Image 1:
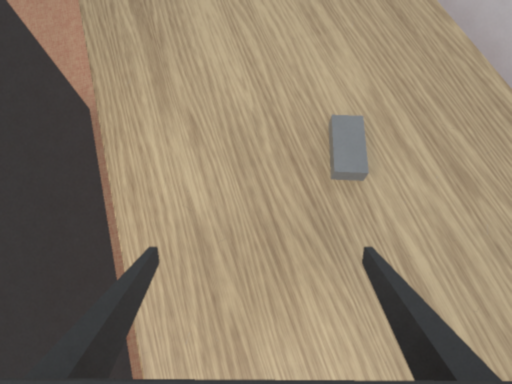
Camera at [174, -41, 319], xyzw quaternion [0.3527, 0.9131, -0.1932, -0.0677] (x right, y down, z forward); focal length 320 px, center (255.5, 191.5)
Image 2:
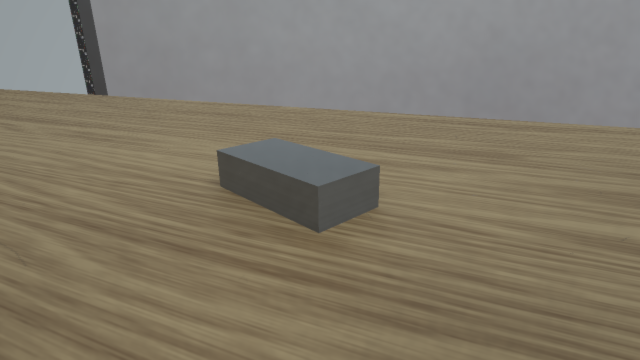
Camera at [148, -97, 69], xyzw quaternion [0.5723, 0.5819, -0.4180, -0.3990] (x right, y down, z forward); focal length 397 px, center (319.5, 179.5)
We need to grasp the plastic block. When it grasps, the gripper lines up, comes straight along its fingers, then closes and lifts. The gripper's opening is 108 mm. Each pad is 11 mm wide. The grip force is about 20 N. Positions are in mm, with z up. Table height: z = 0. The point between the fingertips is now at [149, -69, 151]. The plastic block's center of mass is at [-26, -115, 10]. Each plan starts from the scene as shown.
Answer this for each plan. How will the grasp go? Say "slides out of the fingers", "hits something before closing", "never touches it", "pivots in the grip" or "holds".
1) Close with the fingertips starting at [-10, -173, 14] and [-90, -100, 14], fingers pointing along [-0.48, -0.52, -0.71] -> holds
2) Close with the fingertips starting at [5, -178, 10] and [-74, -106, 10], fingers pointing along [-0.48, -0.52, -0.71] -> holds
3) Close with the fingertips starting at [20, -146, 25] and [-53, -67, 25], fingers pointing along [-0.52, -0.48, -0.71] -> never touches it
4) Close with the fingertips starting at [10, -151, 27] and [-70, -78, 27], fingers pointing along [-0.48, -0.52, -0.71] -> never touches it
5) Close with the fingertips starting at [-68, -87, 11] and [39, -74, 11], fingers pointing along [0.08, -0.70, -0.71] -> slides out of the fingers
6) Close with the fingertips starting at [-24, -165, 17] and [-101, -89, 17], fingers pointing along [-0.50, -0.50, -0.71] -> holds
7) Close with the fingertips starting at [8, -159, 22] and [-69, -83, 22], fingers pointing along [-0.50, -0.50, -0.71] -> slides out of the fingers
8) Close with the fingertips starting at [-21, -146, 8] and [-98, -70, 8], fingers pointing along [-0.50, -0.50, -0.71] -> holds
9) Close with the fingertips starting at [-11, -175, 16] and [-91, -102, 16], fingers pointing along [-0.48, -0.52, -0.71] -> holds
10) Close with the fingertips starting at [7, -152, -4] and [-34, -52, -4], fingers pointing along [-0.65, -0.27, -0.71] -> hits something before closing
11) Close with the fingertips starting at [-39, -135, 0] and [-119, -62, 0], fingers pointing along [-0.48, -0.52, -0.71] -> hits something before closing
